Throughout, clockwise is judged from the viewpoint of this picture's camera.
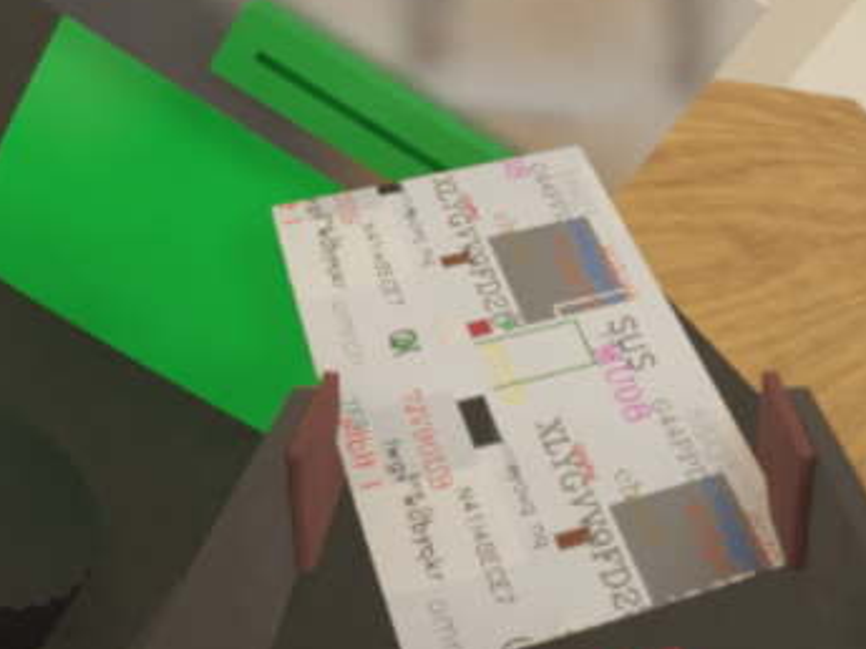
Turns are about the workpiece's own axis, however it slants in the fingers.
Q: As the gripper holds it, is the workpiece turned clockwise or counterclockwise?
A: clockwise
